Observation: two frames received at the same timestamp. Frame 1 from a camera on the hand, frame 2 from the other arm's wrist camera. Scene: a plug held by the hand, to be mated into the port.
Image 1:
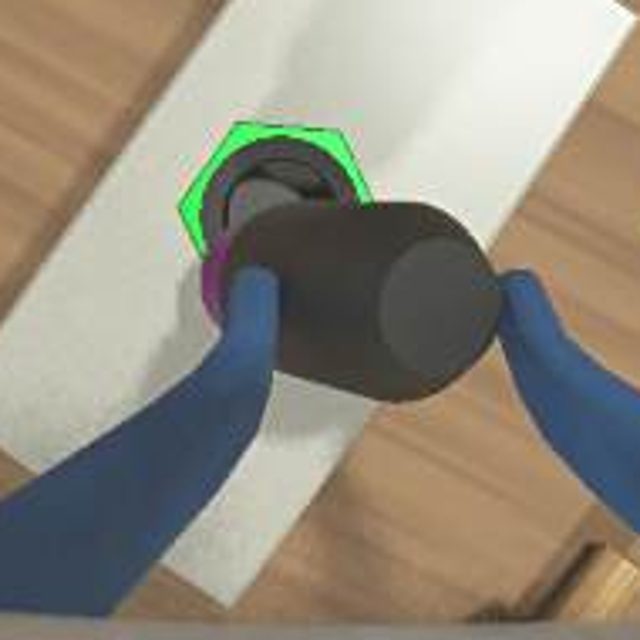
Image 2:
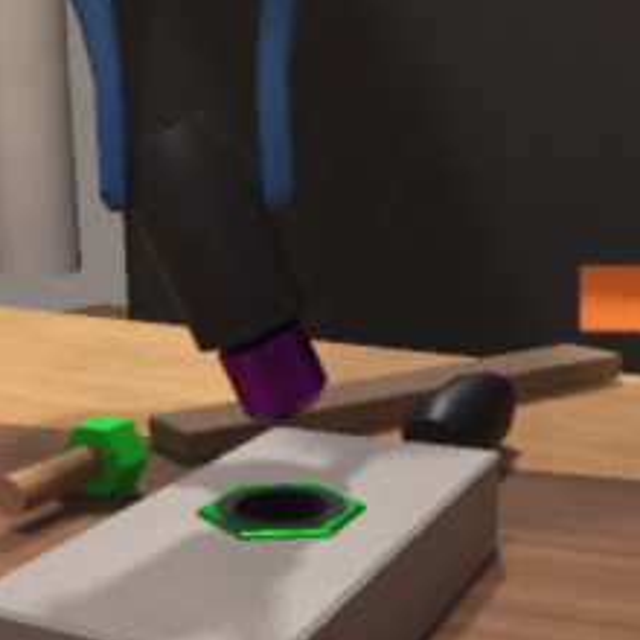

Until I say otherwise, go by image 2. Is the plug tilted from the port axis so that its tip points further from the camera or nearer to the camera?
Further

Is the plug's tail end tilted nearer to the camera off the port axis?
Yes

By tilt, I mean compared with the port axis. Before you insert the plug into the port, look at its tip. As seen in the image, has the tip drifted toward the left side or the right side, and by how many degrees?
The right side, 23 degrees

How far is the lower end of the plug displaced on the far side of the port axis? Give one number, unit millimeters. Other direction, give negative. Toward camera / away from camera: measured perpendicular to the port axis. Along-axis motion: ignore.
+7.2

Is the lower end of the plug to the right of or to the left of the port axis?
Right
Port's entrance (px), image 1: [280, 216]
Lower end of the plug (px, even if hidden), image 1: [251, 279]
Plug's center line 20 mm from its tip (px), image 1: [325, 291]
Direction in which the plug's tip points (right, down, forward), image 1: [-0.39, 0.12, 0.91]
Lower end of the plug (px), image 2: [291, 407]
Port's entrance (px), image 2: [280, 505]
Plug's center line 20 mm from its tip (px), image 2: [235, 286]
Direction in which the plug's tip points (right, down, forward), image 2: [0.42, 0.86, 0.27]
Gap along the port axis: 12.9 mm
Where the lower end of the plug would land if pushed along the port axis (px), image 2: [292, 489]
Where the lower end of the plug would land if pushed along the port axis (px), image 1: [256, 274]

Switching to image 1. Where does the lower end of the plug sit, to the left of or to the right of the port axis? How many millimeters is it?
2.9 mm left

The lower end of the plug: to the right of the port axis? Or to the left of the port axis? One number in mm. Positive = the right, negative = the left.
-2.9
